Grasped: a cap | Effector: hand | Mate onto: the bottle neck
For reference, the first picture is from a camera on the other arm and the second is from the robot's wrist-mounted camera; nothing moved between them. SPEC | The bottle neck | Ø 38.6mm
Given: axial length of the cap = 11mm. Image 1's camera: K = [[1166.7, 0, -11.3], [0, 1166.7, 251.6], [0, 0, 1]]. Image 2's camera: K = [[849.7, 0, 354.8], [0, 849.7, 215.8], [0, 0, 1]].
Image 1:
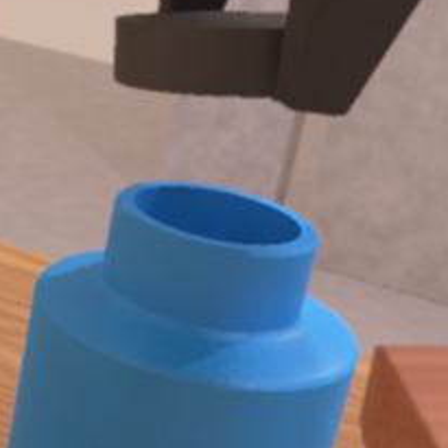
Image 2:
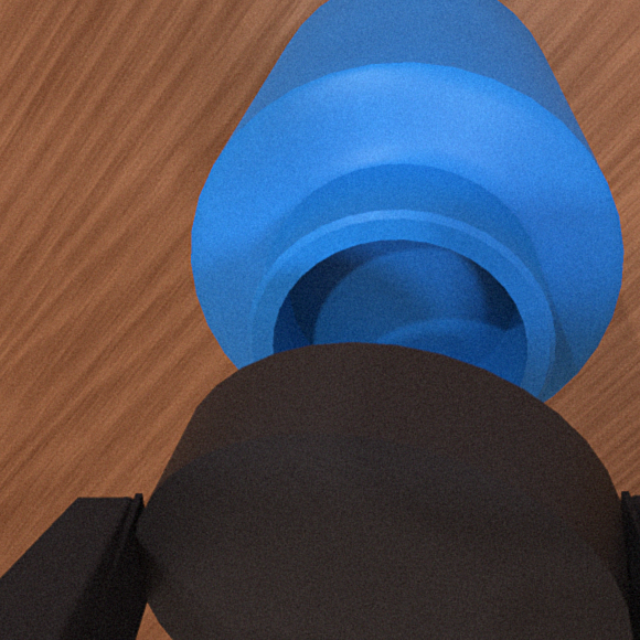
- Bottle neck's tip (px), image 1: (217, 213)
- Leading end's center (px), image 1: (236, 81)
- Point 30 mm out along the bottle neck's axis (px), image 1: (252, 55)
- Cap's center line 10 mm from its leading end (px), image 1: (239, 25)
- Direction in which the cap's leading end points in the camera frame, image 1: [0.00, 0.97, 0.26]
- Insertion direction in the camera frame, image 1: [-0.14, 0.92, 0.35]
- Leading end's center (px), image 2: (391, 515)
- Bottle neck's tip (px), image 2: (398, 353)
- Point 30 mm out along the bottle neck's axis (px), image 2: (389, 537)
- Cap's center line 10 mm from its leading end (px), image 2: (372, 605)
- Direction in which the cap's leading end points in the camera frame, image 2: [0.20, -0.51, 0.83]
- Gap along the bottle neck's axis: 25.1 mm
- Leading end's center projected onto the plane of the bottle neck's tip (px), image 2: (398, 366)
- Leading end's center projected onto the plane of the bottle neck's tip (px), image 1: (207, 213)
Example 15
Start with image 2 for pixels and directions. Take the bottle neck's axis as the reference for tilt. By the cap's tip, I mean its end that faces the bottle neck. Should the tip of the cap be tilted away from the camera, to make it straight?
Yes
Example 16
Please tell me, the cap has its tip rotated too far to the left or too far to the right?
Too far to the right.
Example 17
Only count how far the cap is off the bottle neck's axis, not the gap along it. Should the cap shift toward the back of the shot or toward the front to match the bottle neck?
Toward the front
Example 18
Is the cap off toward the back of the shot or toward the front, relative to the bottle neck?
Toward the back
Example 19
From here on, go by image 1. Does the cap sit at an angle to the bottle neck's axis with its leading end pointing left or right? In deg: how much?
9 degrees right
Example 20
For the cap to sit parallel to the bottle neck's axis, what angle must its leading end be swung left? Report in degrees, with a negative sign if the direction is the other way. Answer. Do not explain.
9
